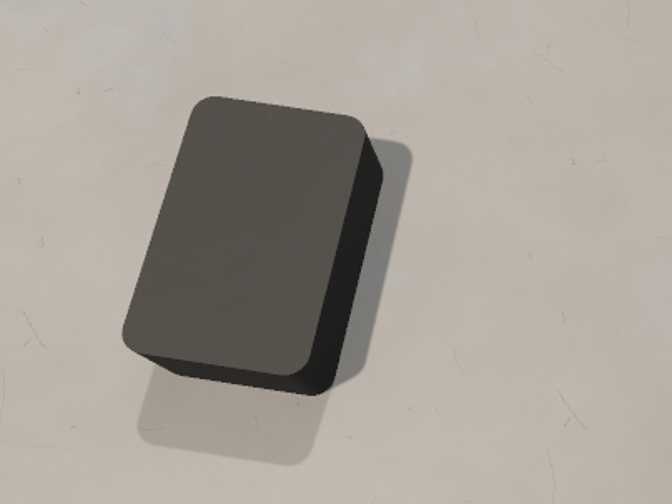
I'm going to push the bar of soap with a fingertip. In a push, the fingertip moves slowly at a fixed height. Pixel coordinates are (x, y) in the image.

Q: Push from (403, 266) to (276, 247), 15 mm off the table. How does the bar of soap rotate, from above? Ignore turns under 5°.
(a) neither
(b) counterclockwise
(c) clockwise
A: a
